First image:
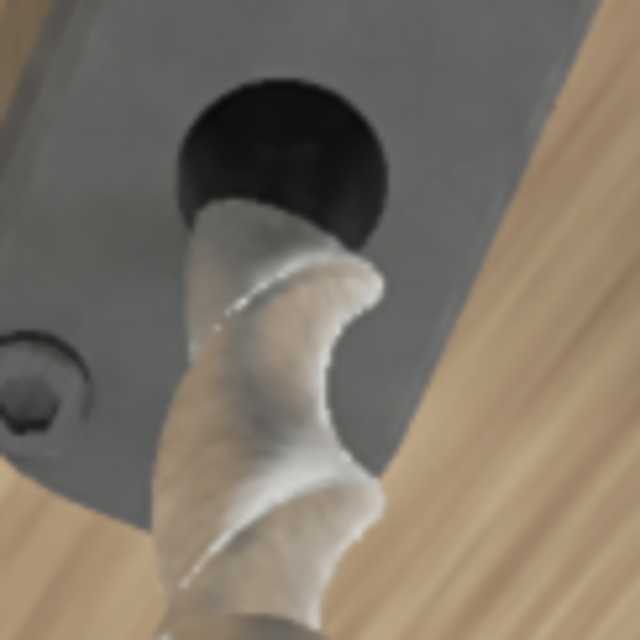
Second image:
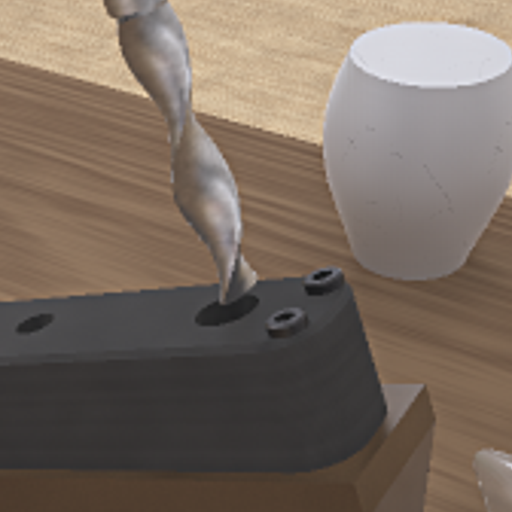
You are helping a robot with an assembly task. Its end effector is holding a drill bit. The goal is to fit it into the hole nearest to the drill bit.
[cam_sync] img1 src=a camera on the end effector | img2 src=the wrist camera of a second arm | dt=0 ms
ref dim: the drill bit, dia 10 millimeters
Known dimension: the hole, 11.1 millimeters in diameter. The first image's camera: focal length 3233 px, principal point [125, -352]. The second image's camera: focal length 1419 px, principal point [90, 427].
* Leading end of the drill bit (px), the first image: [284, 257]
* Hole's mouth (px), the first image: [281, 180]
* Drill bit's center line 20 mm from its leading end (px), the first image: [274, 414]
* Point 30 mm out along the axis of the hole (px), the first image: [290, 414]
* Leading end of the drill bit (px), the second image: [238, 289]
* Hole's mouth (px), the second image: [226, 310]
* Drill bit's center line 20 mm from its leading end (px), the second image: [200, 180]
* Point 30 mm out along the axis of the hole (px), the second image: [169, 143]
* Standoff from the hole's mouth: 3.0 mm
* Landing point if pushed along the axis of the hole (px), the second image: [244, 305]
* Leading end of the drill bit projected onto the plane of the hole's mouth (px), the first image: [283, 236]
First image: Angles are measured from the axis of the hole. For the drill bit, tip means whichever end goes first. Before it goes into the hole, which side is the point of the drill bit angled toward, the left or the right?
It's angled toward the right.
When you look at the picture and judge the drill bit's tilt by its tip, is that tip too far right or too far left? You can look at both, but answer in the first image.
The tip is too far right.
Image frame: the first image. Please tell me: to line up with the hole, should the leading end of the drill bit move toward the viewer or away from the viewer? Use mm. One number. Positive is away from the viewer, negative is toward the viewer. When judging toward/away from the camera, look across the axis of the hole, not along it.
-3.1
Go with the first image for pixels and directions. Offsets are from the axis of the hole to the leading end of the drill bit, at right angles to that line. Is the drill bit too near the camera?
No
